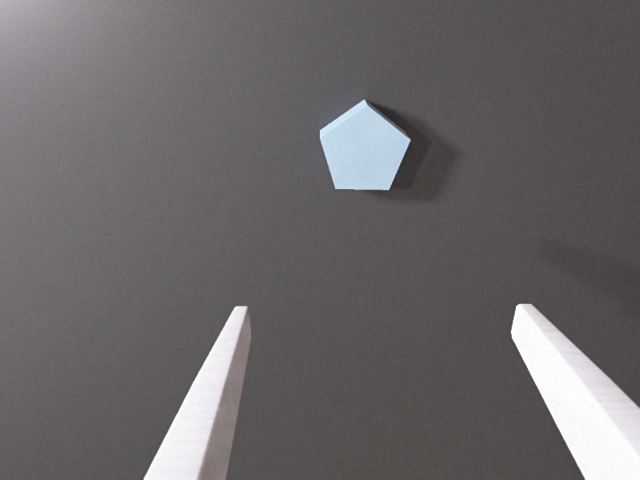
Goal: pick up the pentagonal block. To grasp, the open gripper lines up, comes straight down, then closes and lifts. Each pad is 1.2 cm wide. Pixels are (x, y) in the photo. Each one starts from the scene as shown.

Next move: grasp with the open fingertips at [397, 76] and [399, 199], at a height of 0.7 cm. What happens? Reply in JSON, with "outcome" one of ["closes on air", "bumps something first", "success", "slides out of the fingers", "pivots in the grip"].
{"outcome": "slides out of the fingers"}

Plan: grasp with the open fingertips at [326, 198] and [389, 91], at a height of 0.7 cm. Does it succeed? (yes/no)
yes

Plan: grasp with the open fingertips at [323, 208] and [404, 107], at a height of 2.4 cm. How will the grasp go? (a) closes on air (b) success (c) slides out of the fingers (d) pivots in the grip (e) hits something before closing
a

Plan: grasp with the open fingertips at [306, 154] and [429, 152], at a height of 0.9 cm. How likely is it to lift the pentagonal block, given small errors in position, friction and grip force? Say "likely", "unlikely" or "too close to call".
likely

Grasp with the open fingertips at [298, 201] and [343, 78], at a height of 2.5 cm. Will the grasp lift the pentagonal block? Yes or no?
No

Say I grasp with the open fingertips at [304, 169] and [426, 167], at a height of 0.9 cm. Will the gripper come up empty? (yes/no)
no

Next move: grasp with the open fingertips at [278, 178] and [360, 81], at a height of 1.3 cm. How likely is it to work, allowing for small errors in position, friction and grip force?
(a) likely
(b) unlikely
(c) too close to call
b

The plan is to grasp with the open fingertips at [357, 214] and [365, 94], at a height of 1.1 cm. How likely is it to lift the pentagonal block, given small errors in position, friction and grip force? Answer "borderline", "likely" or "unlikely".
likely

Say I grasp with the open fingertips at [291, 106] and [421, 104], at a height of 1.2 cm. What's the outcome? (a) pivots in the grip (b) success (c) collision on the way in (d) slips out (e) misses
d

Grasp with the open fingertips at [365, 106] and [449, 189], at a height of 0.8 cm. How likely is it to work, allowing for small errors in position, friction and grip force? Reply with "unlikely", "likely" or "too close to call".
unlikely
